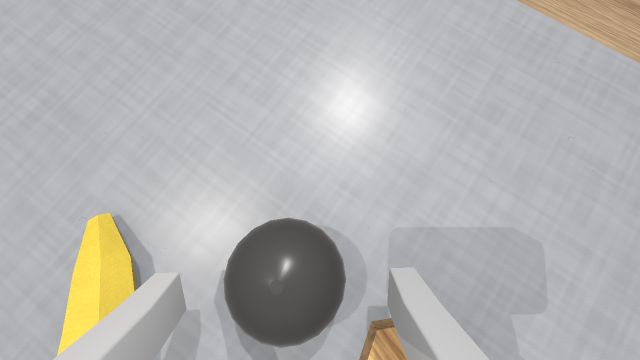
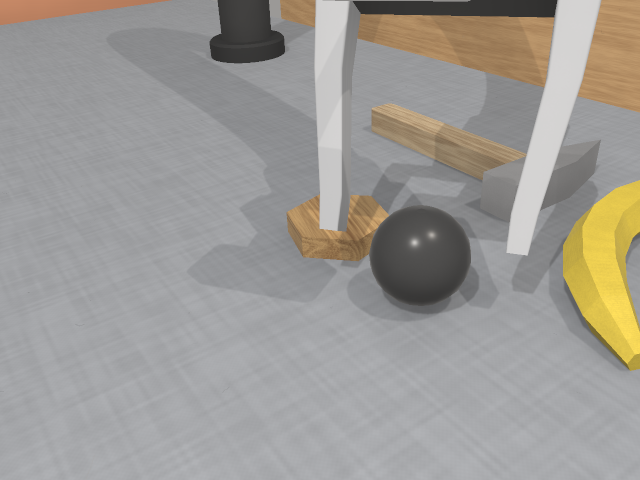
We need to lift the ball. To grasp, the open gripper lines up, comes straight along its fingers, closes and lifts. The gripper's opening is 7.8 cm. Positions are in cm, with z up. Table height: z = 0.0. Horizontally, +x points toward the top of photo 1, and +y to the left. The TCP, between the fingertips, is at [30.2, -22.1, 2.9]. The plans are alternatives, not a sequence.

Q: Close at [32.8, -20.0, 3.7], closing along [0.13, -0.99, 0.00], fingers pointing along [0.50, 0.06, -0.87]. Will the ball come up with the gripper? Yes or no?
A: No

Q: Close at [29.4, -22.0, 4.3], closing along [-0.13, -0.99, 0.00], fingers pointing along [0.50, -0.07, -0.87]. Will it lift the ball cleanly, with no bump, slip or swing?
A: No.

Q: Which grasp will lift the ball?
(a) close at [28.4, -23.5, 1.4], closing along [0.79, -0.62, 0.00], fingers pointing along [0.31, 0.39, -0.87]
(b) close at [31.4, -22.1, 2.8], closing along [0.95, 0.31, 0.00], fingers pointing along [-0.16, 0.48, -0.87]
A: (b)

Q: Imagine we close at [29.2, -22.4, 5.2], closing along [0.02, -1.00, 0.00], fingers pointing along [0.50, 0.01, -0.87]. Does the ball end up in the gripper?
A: No

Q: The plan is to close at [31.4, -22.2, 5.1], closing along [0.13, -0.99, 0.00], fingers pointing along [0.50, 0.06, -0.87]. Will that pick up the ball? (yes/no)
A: no

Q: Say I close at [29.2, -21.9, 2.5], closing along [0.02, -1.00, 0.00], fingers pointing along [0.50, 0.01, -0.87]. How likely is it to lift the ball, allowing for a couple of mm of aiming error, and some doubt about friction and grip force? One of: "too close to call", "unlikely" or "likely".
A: too close to call

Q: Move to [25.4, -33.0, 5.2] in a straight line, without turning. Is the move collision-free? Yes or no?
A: No
